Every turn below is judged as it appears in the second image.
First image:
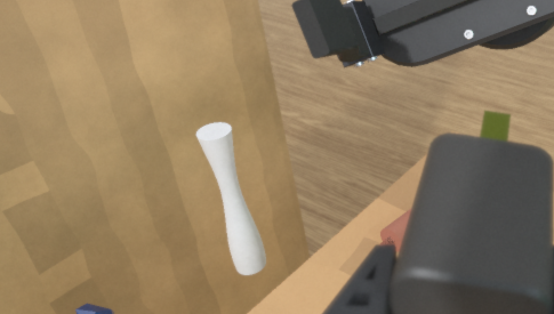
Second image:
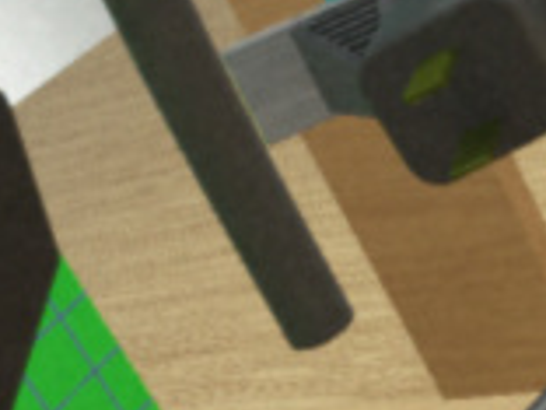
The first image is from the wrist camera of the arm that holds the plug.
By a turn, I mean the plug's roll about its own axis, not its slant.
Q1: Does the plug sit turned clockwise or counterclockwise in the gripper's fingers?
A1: counterclockwise

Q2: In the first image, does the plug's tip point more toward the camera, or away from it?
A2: away
